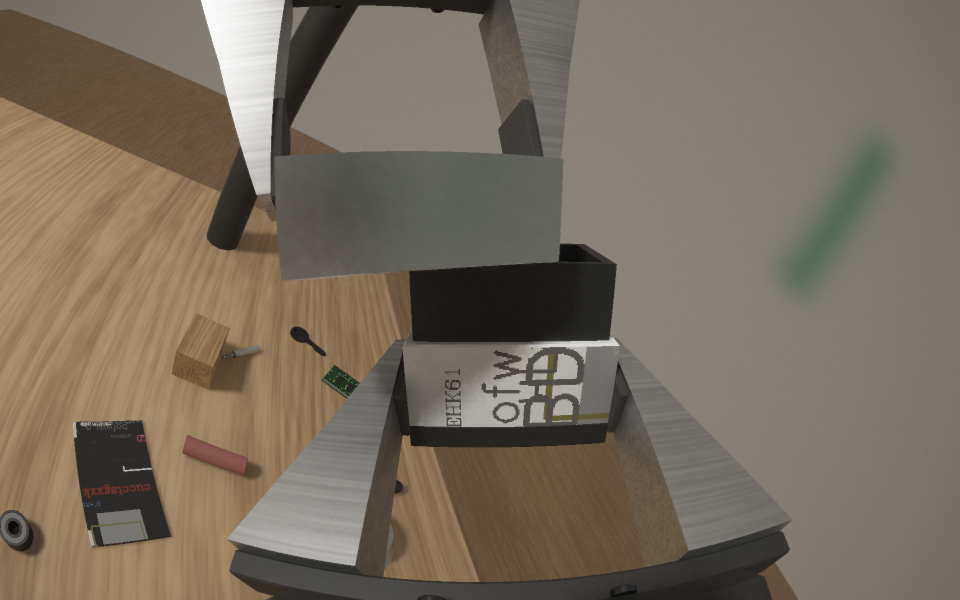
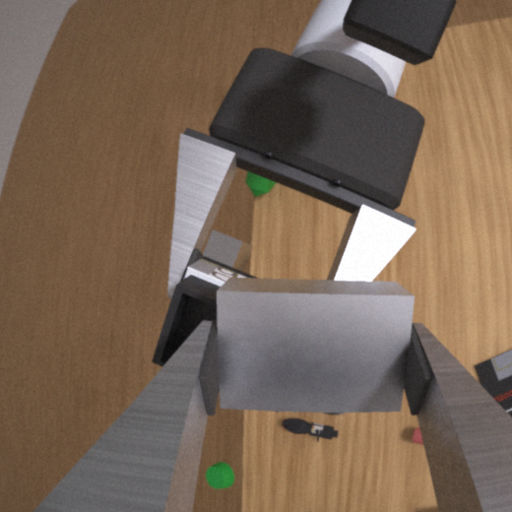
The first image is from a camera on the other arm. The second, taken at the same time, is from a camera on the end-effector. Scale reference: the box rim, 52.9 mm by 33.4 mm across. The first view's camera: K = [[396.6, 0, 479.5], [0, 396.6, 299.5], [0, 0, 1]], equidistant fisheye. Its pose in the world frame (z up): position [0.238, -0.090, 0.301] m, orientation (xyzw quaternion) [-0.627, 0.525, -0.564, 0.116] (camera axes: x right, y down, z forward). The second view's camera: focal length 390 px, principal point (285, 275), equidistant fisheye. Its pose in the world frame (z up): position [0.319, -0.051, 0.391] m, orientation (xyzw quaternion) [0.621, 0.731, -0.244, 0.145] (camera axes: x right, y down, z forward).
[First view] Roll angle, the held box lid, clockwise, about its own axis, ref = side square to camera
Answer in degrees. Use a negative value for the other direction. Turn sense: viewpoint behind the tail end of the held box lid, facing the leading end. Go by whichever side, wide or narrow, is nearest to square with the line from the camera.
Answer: -11.1

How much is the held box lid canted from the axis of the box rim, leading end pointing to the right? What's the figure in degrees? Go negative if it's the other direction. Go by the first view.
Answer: -0.9

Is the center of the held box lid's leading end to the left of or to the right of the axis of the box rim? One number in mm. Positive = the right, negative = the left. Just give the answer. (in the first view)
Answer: -25.7

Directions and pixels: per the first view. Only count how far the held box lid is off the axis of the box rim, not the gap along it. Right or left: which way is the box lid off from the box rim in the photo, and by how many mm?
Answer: Left, 25.7 mm

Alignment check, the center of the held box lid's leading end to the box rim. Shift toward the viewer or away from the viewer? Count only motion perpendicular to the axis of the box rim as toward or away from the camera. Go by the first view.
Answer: away

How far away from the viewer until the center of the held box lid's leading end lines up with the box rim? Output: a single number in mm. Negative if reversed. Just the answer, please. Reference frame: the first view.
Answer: 18.8

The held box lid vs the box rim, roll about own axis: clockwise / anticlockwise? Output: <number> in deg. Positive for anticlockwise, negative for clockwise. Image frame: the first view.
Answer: 20.9

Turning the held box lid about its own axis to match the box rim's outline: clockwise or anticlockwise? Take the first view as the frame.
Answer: clockwise
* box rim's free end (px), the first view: (510, 251)
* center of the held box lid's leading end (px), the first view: (411, 253)
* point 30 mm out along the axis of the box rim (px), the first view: (511, 146)
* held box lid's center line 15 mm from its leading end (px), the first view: (411, 191)
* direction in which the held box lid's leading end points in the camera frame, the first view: [-0.02, 0.96, 0.29]
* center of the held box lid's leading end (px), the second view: (311, 332)
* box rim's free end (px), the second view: (228, 352)
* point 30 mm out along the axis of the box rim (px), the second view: (212, 387)
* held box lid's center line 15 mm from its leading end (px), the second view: (313, 347)
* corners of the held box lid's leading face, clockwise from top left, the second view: (230, 277), (395, 281), (386, 381), (231, 378)
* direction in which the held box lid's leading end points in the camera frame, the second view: [0.03, -0.17, 0.98]
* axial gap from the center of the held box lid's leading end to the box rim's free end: 2.9 mm
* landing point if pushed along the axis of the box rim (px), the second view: (311, 330)
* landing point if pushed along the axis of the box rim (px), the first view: (412, 265)
